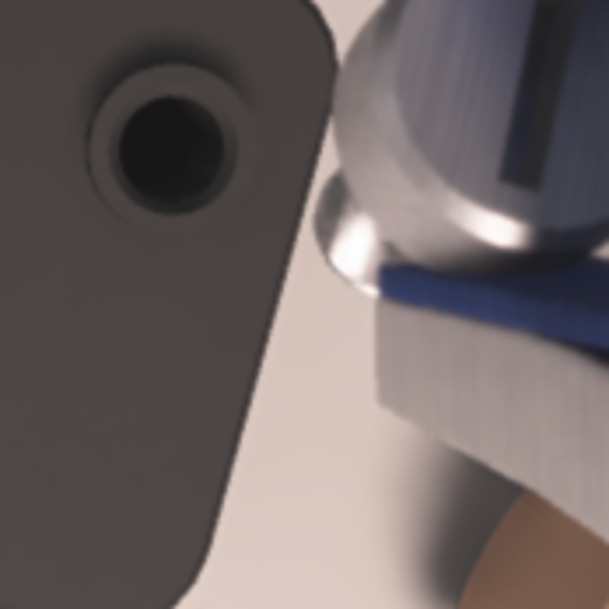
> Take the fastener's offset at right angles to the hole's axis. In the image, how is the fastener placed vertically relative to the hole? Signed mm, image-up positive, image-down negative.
+0.8 mm
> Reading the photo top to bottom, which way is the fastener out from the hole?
Toward the top
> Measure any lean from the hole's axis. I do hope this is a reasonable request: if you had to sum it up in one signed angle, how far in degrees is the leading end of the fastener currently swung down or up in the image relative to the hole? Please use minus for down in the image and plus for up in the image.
-20°
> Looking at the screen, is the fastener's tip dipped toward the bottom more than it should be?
Yes
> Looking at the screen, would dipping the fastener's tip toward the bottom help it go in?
No
